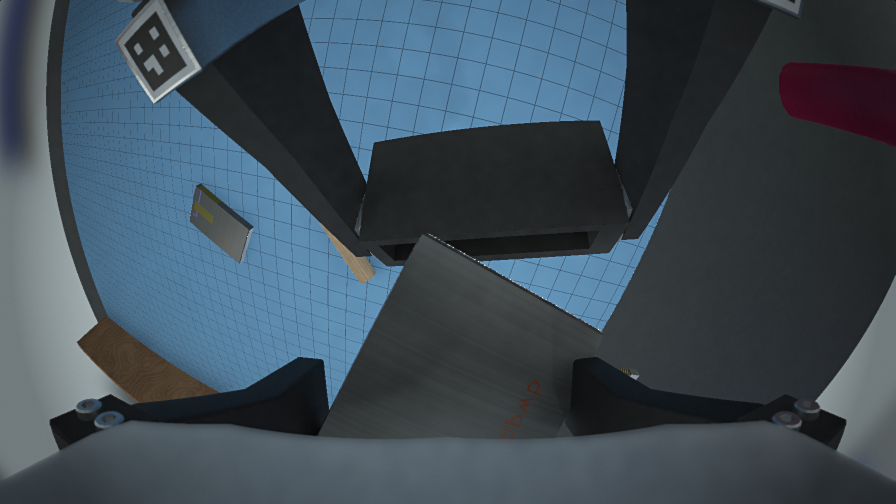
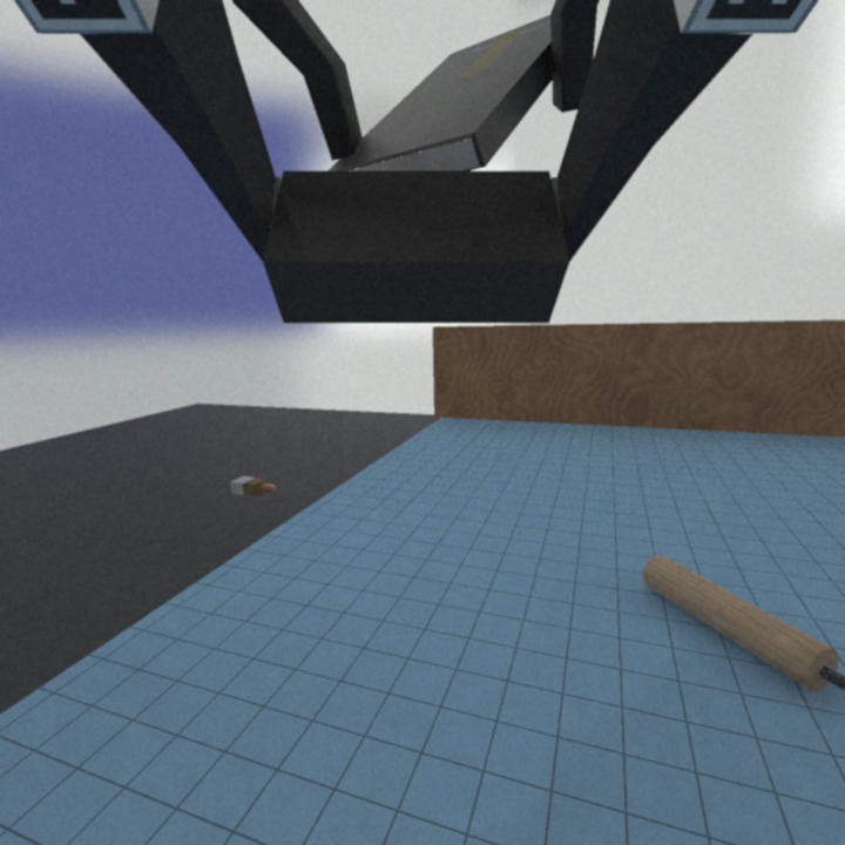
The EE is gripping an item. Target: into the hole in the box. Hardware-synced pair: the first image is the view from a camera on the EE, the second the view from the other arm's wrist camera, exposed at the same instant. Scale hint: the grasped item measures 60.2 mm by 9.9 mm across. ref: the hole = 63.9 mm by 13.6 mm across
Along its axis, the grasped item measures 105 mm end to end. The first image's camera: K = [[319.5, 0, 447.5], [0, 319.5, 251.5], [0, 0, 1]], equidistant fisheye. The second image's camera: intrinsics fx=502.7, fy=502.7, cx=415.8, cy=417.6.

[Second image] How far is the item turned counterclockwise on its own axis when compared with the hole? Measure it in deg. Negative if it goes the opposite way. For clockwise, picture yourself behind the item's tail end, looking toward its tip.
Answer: -27

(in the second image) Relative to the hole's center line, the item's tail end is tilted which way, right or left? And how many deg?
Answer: 27° right

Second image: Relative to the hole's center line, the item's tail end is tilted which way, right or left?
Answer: Right

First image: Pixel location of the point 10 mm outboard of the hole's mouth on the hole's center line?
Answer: (489, 279)

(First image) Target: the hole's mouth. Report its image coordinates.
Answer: (488, 247)

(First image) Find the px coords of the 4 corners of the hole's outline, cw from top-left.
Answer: (378, 245), (599, 230), (589, 248), (394, 260)

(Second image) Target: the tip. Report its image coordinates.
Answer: (396, 172)

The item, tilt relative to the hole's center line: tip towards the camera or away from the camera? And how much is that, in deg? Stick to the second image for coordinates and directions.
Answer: 1° towards

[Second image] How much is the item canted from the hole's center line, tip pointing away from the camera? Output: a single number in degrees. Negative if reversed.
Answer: -1

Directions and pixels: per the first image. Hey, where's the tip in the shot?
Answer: (518, 287)

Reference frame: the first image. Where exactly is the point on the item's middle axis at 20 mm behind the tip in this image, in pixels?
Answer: (486, 353)

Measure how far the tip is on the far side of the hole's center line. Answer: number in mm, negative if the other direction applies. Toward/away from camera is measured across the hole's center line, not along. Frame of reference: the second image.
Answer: -1

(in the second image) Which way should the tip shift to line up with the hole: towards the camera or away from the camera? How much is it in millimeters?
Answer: 1 mm away

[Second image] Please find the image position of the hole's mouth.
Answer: (421, 202)

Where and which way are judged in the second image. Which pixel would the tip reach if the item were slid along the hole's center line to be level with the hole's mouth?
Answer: (395, 198)

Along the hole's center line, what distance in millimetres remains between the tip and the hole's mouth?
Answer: 13 mm

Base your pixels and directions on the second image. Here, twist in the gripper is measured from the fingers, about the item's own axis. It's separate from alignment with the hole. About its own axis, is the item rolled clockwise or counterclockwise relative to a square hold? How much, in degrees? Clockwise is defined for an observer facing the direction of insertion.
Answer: 14° clockwise

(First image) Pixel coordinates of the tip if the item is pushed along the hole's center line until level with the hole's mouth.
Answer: (515, 243)

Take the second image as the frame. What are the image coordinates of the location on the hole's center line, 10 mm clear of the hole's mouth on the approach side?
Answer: (421, 182)

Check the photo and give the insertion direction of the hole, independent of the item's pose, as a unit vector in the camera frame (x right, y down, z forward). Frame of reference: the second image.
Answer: [0.00, 0.86, -0.51]
